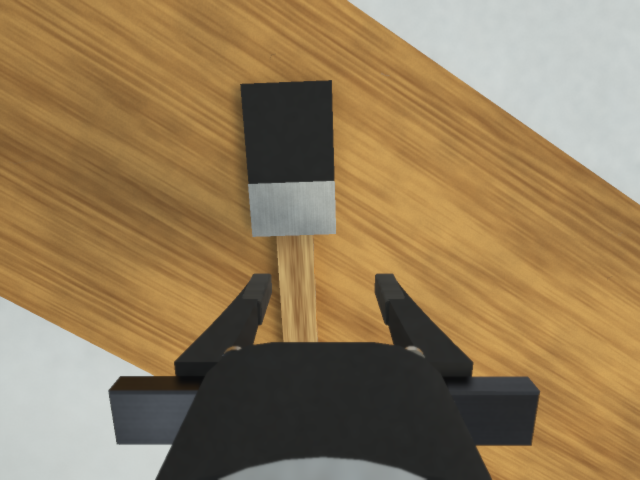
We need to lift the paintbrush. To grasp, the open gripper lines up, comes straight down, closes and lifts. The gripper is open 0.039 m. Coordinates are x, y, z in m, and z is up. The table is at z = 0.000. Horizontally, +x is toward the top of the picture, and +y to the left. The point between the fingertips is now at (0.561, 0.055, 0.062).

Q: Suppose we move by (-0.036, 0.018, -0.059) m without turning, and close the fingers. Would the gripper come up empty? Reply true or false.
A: false
